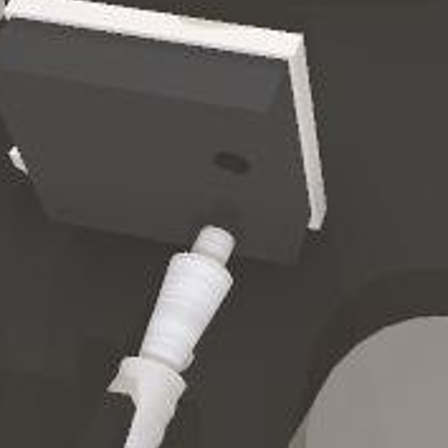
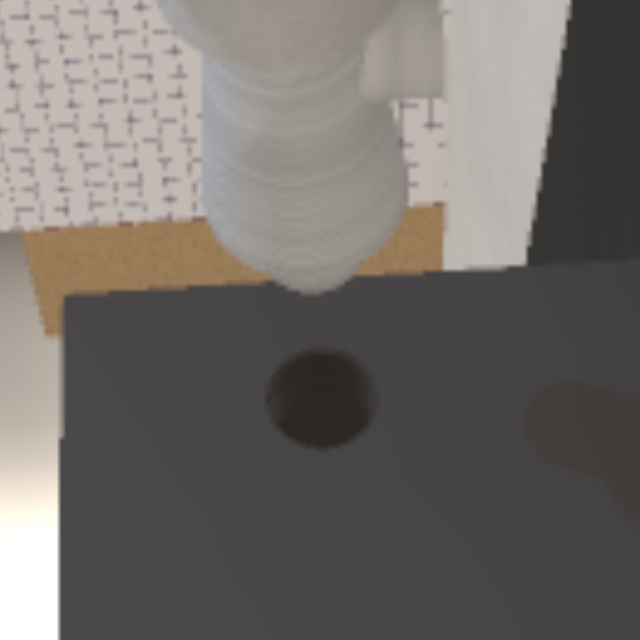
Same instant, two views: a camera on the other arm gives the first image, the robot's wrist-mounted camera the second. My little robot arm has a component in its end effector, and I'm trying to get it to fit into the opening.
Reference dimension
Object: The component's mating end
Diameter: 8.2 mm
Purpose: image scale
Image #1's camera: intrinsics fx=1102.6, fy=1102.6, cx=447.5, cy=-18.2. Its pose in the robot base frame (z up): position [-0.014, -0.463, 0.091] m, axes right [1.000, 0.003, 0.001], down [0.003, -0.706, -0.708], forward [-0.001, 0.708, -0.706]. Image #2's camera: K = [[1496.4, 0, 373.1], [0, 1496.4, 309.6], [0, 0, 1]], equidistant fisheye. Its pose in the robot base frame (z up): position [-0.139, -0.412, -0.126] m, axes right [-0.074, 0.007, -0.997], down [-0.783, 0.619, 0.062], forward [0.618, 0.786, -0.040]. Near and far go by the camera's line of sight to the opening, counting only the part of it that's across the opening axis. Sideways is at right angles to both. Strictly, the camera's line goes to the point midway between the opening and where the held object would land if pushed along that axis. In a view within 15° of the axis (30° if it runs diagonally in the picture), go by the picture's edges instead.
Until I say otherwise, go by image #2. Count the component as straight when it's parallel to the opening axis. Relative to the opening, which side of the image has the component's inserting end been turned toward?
Right
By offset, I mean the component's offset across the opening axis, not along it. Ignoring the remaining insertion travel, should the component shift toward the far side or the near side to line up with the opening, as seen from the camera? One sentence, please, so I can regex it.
It should shift toward the near side.
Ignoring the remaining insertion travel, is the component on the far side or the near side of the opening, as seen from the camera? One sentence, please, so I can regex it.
It is on the far side.
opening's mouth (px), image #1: (231, 164)
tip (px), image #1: (217, 237)
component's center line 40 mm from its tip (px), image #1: (140, 402)
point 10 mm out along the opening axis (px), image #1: (217, 198)
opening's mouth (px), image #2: (322, 397)
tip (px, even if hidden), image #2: (312, 245)
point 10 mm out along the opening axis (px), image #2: (319, 347)
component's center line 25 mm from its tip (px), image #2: (289, 57)
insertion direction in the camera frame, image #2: [-0.01, 0.45, 0.89]
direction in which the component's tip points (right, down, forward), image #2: [0.02, 0.41, 0.91]
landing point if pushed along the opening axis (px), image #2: (319, 357)
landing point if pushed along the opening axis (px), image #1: (246, 166)
